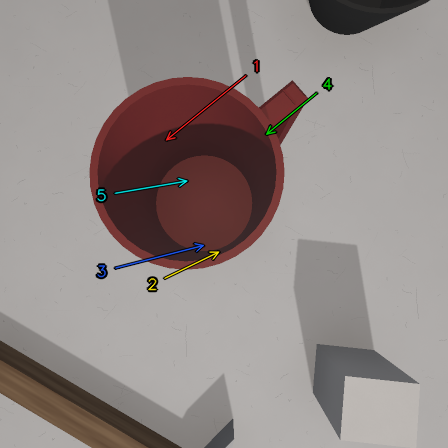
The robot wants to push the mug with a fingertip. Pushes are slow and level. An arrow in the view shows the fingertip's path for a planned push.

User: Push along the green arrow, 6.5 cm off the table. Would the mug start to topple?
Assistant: No
